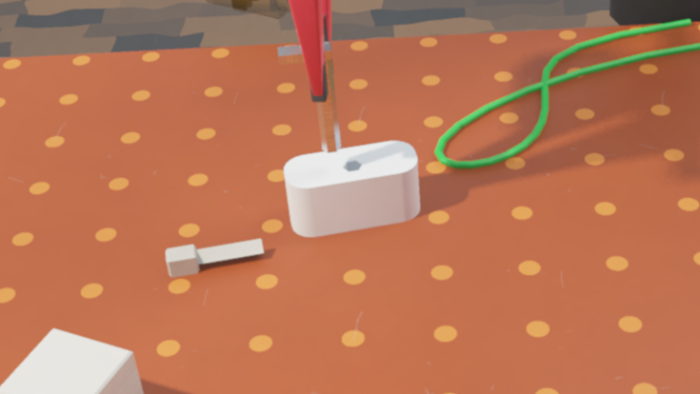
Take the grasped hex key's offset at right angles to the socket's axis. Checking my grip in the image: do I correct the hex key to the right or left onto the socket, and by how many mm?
Right, 9.5 mm
